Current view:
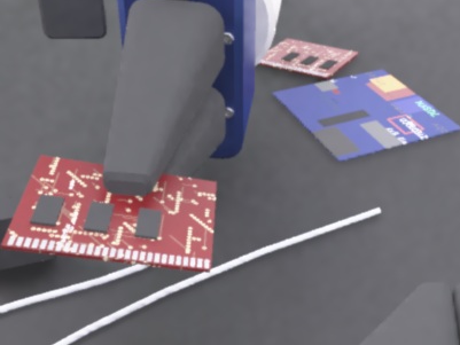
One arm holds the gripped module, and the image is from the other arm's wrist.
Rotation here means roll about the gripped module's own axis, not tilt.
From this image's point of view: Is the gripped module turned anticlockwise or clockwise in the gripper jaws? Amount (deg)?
Clockwise, 10°
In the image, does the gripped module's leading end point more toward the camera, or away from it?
Toward
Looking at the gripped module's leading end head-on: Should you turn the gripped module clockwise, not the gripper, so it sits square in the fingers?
No
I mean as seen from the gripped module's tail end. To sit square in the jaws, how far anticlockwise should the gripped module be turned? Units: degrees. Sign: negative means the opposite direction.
-10
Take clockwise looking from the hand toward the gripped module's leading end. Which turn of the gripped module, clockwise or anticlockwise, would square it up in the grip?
Clockwise
